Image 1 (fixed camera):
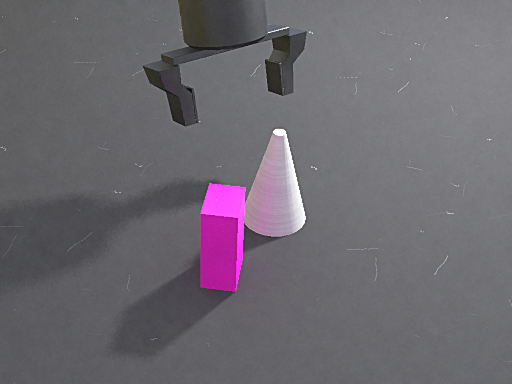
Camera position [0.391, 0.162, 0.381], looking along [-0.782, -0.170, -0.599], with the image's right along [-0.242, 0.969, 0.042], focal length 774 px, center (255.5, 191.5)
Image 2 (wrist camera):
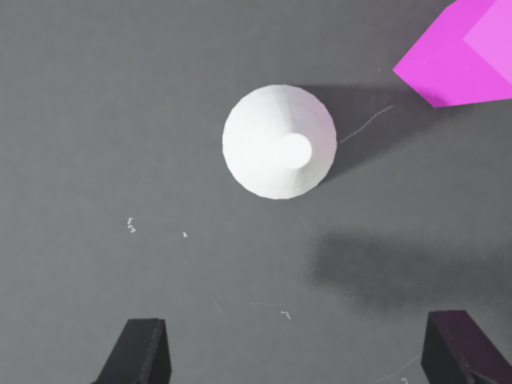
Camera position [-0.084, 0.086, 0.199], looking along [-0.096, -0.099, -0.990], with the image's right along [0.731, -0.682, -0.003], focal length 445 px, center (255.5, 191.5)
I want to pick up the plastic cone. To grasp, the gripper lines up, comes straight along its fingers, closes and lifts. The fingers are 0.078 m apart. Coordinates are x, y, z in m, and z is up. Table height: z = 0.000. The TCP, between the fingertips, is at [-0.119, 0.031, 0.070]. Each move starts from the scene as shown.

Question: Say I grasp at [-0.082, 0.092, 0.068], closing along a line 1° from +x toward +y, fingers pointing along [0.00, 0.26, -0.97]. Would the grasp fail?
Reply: Yes

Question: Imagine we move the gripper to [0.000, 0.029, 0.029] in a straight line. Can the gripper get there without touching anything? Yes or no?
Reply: No

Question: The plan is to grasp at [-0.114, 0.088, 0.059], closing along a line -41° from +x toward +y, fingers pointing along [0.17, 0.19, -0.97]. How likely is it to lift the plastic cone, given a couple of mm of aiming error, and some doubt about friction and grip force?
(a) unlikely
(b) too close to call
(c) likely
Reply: a

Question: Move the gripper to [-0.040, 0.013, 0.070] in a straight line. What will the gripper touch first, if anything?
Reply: Nothing

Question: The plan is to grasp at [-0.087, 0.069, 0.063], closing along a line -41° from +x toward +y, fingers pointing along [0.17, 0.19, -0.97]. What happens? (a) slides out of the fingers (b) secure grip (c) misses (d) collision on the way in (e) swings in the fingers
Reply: b

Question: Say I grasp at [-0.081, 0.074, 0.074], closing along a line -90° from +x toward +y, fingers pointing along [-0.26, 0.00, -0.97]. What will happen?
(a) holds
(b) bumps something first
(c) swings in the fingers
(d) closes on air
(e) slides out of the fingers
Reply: a

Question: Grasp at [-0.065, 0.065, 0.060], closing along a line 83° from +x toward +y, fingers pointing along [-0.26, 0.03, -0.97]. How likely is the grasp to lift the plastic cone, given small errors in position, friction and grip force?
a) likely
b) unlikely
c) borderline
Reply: b

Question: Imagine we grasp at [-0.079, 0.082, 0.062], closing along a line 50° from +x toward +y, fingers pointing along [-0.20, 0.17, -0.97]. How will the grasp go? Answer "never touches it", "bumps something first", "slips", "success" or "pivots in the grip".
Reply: success

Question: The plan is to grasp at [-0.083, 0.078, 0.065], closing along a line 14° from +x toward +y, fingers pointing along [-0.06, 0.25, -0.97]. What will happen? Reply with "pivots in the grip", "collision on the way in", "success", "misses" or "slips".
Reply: success

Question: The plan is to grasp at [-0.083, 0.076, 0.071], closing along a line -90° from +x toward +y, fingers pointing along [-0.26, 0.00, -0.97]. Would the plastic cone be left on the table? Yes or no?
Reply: No
